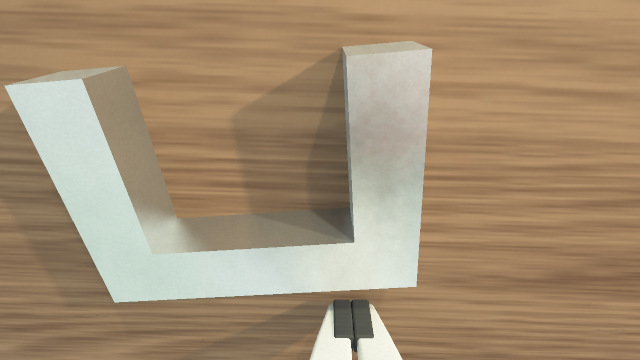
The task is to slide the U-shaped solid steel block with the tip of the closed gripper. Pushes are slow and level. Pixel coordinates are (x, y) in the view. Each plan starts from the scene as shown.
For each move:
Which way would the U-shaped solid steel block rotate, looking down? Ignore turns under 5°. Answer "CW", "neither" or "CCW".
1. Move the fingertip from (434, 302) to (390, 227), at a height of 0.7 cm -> CCW
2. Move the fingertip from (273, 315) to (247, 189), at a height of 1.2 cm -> neither
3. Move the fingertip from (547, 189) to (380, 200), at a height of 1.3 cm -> neither
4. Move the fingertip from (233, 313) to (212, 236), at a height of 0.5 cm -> CW
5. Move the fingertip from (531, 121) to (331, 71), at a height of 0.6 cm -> CCW
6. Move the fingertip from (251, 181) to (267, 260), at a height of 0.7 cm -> neither
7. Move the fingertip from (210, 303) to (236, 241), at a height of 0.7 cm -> neither
